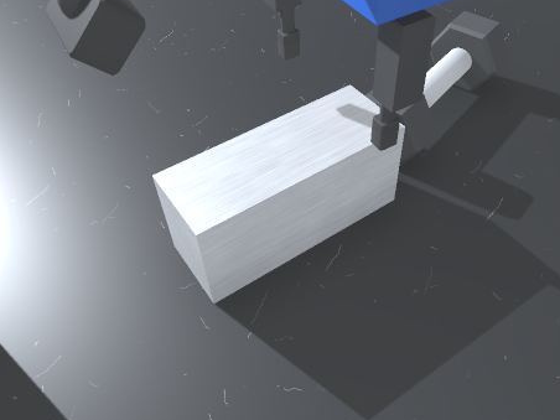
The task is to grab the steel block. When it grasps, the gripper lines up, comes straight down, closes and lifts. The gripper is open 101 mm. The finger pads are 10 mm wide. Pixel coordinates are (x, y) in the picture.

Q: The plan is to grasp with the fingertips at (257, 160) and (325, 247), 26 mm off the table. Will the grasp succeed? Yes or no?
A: No
